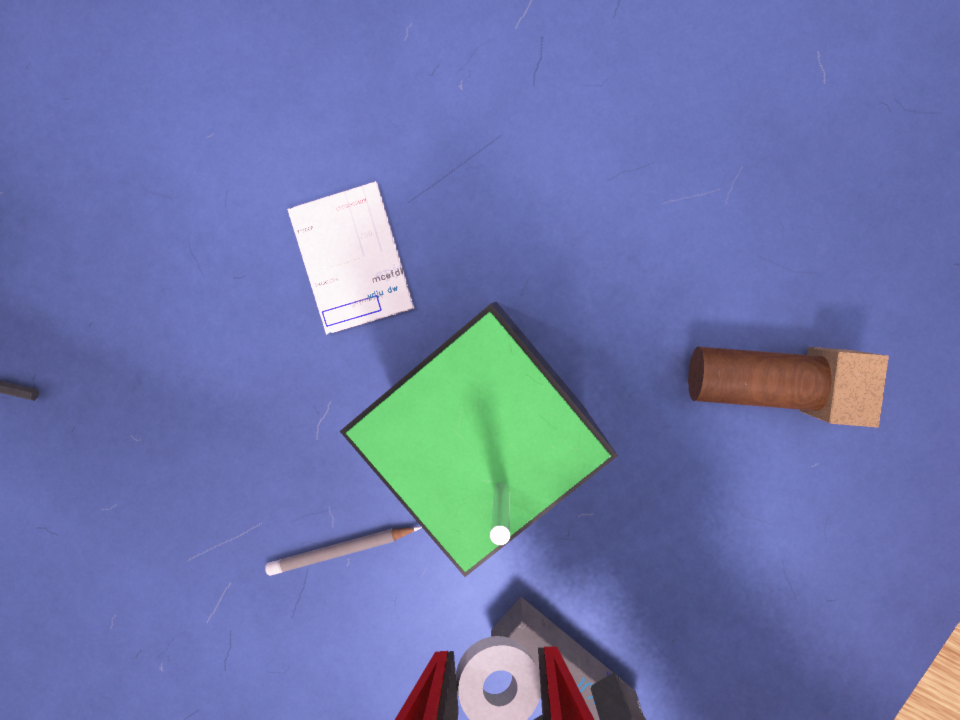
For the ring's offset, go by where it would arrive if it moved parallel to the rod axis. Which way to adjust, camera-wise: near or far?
Near.
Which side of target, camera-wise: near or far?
Far.
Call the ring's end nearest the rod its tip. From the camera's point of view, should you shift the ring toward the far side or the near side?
The near side
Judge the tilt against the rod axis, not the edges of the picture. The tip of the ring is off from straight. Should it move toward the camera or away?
toward
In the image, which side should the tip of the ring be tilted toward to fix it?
Right
